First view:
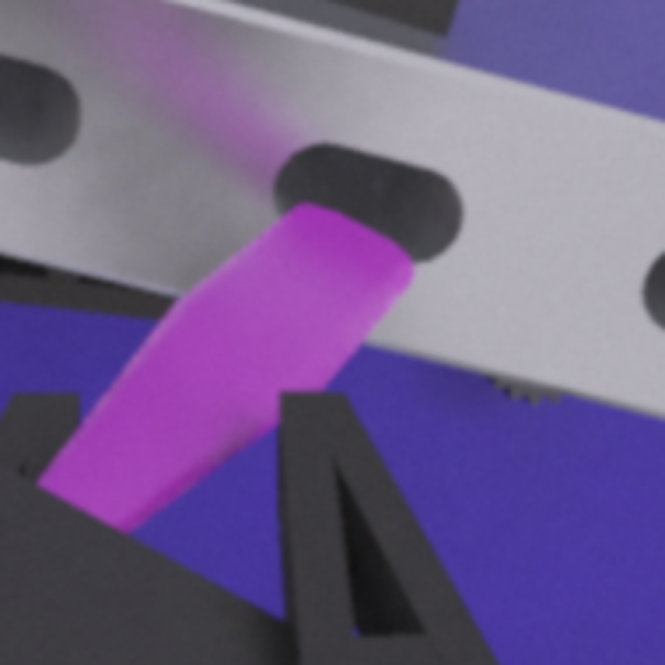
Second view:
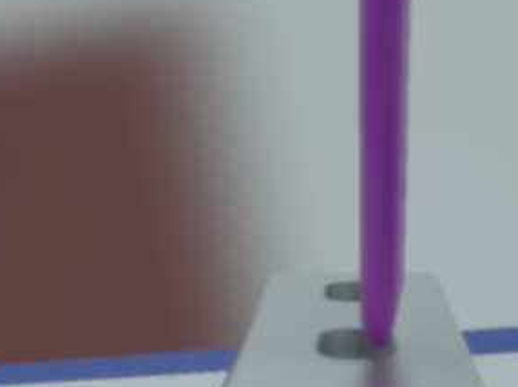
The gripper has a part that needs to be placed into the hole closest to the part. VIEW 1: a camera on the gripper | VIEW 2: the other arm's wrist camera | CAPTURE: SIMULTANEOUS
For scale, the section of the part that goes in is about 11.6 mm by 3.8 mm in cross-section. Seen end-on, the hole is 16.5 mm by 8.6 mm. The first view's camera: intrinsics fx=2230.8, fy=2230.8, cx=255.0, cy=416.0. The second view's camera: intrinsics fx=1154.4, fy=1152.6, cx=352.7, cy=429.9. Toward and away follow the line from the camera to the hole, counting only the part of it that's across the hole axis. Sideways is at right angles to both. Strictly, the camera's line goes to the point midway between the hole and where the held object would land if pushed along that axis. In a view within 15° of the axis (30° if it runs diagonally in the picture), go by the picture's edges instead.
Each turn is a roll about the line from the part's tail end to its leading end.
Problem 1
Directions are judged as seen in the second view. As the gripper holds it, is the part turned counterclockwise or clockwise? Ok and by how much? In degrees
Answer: Clockwise, 25°
